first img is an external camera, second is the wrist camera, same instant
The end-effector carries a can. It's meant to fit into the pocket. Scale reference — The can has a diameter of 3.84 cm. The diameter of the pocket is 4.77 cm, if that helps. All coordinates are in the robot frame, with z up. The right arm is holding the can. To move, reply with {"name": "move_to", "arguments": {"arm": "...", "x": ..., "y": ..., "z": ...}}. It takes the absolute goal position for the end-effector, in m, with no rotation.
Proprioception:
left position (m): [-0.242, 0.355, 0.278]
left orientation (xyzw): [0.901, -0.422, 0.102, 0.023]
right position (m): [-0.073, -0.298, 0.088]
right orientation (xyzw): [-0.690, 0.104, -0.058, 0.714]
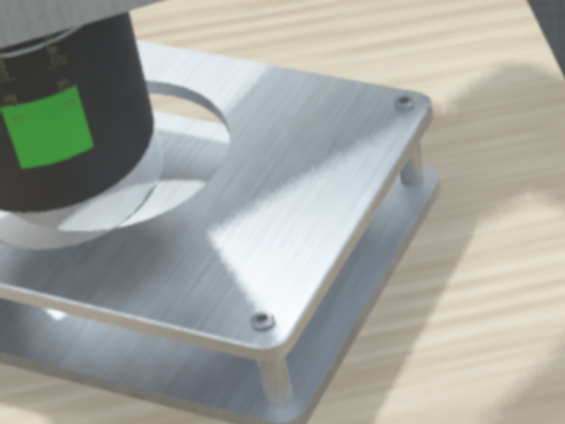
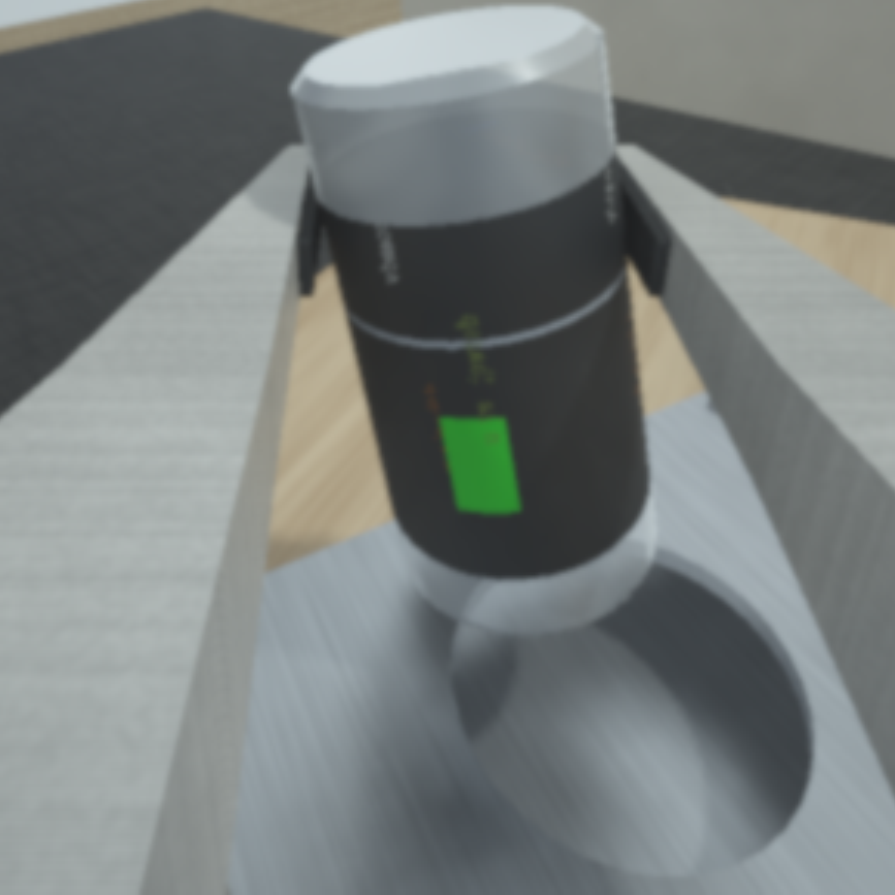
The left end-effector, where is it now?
[-0.242, 0.355, 0.278]
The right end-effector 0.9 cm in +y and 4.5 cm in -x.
{"name": "move_to", "arguments": {"arm": "right", "x": -0.118, "y": -0.289, "z": 0.088}}
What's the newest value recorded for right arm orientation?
[-0.690, 0.104, -0.058, 0.714]
